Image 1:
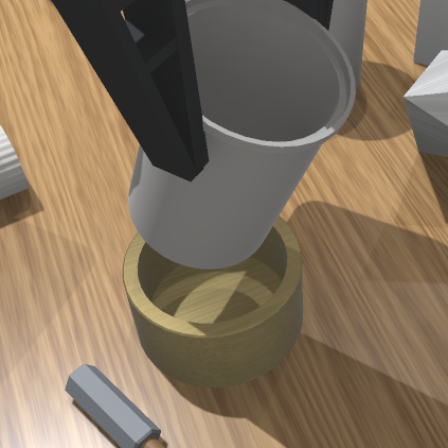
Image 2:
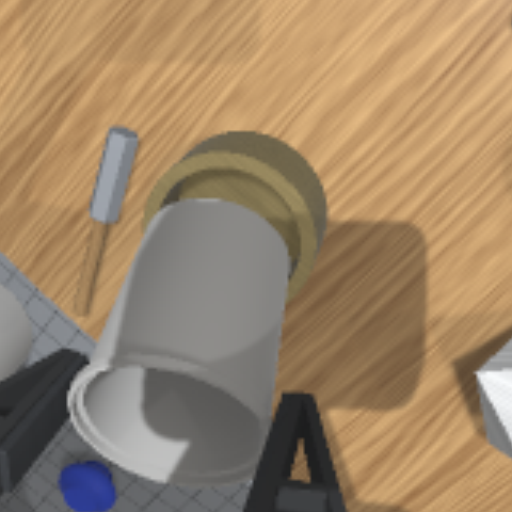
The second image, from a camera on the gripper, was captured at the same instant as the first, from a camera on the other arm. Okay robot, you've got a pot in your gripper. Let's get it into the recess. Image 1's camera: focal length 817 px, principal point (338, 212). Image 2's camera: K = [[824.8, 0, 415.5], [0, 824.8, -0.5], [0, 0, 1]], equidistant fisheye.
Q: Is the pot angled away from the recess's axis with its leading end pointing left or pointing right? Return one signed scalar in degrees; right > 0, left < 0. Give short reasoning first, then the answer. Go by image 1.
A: Leading end at (201, 206)
30 mm back along its center line: (233, 125)
If it were straight, that would be at (186, 107)
The difference has a component of 44.3 px right
At about 5.0 px/mm, that's 44.3 / 5.0 = 8.9 mm
Its tail end leans asin(8.9 / 30) = 17° that way, so its leading end points left
=> -17

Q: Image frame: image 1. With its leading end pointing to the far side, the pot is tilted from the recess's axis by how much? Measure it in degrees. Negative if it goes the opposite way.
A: 11

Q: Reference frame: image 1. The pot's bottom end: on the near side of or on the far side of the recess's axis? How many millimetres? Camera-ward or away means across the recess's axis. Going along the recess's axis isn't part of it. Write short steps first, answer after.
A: Image 1: leading end at (201, 206), recess at (213, 260)
Image 2: leading end at (216, 255), recess at (227, 238)
Let g be the gap along the axis, d the offset away from image 1's camera, and s the offset to the right in image 1
s ≈ -0.9 mm
In image 1 it looks 12.7 mm out along the axis: 0.62 g + 0.78 d = 12.7
In image 2 it looks 4.5 mm out along the axis: 0.43 g - 0.85 d + 0.31 s = 4.5
Solving: g = 16.8 mm, d = 2.9 mm
=> far side, 2.9 mm

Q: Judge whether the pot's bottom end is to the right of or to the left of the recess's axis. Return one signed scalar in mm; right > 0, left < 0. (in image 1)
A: -0.9

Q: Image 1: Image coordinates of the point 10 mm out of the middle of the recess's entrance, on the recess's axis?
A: (209, 234)

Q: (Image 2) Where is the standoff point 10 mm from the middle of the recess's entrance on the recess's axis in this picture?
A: (216, 253)

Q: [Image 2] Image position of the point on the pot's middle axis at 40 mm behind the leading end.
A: (178, 395)

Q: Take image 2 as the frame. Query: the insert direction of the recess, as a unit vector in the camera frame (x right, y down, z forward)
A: [0.02, -0.07, 1.00]

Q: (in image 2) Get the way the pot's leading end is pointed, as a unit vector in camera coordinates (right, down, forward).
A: [-0.01, -0.41, 0.91]

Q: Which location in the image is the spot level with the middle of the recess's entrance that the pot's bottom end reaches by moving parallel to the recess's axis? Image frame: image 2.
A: (233, 230)

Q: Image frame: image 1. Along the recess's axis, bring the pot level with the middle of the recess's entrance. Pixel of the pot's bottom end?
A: (207, 252)
